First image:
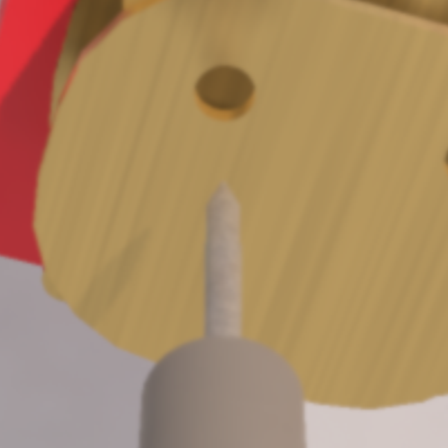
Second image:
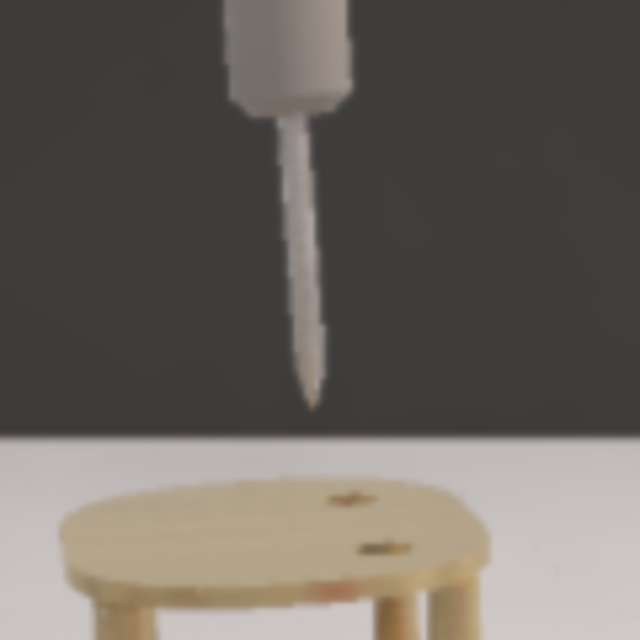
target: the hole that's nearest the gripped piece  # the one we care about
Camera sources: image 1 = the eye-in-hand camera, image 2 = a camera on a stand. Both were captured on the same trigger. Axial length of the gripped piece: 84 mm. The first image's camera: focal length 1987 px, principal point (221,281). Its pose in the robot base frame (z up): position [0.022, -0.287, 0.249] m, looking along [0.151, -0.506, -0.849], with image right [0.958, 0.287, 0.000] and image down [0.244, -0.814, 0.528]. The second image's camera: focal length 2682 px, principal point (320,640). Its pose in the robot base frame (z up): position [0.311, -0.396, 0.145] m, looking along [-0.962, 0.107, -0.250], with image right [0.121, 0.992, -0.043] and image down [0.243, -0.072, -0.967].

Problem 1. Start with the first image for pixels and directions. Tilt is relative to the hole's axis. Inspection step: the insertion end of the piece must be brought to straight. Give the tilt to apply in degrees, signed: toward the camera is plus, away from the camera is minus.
-2°
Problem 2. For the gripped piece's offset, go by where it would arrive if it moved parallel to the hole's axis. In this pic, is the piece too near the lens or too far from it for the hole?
Too far
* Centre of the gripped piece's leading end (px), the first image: (222,182)
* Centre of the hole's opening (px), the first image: (224,93)
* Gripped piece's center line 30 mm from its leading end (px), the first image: (222,392)
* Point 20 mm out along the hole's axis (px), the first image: (225,205)
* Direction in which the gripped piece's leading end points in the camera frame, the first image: [0.00, -0.55, 0.83]
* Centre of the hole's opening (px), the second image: (350,499)
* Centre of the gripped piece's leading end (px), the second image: (312,408)
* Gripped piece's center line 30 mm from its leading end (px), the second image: (291,105)
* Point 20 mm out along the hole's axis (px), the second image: (342,304)
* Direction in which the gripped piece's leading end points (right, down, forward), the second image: [0.07, 0.96, 0.26]
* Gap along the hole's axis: 9.8 mm
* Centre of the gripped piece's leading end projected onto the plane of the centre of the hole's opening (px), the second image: (317,503)
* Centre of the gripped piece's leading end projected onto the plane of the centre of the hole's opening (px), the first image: (222,129)
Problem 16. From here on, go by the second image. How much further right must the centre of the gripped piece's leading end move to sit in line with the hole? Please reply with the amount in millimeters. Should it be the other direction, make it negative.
3.4
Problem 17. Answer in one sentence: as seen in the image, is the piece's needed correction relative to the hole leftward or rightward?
Its needed correction is rightward.
